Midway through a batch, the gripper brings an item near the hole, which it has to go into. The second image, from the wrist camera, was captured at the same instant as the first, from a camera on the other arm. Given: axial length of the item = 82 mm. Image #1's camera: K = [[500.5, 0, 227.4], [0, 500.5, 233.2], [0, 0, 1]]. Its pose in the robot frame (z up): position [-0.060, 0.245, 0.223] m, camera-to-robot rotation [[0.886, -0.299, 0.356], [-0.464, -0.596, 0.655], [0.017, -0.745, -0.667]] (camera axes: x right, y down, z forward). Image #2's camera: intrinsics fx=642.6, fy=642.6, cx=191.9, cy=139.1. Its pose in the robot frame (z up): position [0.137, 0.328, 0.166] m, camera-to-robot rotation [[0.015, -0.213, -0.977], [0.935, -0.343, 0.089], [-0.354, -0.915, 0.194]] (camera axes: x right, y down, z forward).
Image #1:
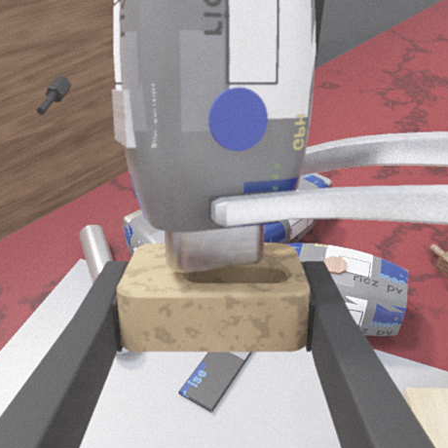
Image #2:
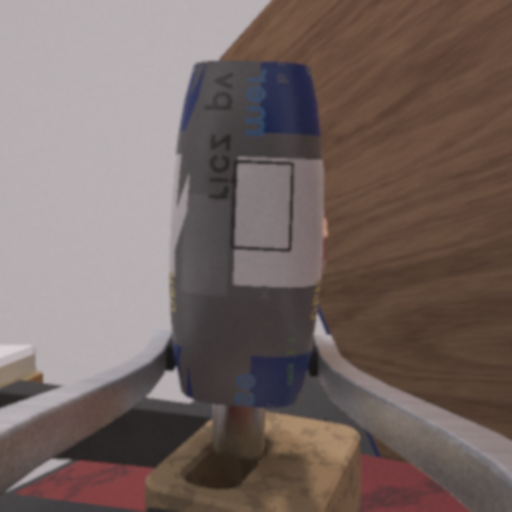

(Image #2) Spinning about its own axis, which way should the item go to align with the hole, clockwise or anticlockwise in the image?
It should go clockwise.
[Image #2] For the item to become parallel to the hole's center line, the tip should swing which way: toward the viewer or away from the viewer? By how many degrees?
Toward, 1°
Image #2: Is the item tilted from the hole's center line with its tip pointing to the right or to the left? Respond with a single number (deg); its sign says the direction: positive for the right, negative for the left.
-2
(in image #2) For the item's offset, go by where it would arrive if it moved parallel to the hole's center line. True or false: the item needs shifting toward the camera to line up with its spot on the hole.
True
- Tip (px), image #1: (215, 261)
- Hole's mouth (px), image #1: (237, 272)
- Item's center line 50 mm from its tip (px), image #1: (213, 58)
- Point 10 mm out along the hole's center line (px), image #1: (237, 236)
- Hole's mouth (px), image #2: (228, 458)
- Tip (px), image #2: (238, 433)
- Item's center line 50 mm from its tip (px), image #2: (246, 211)
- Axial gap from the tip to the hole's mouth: 3 mm
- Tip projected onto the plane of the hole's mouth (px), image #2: (238, 447)
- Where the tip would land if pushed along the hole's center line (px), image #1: (215, 272)
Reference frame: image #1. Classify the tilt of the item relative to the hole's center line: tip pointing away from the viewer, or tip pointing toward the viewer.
Toward
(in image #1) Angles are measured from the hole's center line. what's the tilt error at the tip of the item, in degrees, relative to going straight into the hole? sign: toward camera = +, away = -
+2°
